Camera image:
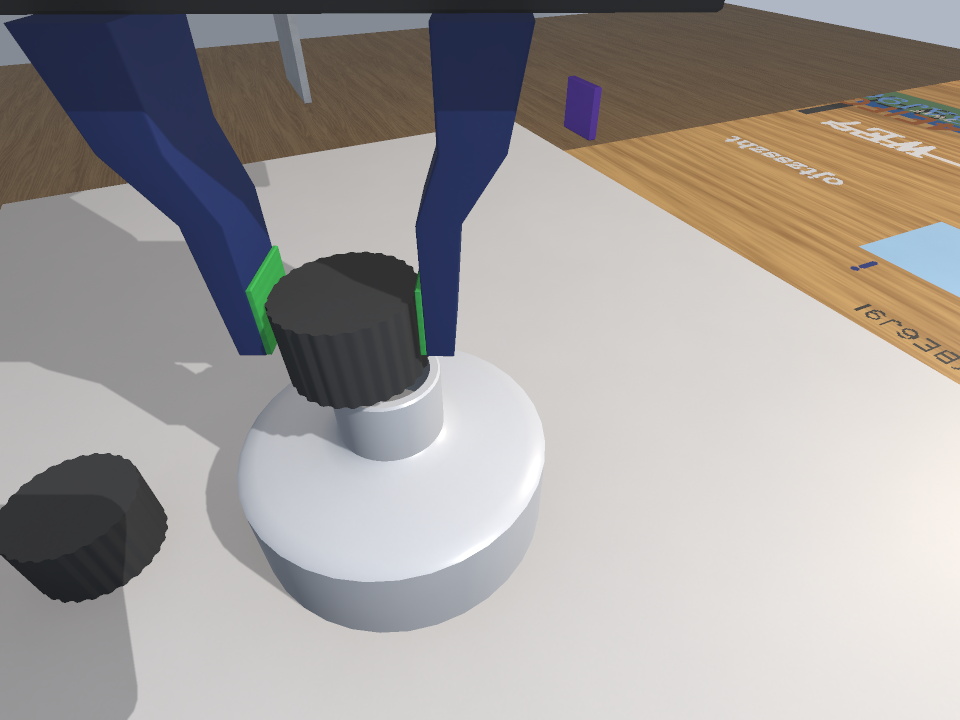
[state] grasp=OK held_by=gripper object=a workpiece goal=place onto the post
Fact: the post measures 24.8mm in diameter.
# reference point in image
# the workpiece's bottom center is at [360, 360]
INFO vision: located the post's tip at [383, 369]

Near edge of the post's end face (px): [391, 407]
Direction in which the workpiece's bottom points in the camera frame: [0.05, 0.76, 0.64]
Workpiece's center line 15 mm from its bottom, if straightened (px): [349, 302]
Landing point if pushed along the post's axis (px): [362, 369]
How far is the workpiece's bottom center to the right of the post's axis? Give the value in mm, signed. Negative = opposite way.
-4.5
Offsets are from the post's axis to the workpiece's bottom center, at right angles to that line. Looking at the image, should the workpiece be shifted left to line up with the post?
No
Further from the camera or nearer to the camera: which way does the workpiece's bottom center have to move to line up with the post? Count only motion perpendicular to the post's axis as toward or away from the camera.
Nearer
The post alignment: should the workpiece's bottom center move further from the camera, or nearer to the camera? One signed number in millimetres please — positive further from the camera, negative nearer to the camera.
-1.3
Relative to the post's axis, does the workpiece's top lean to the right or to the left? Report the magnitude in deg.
Left, 2°
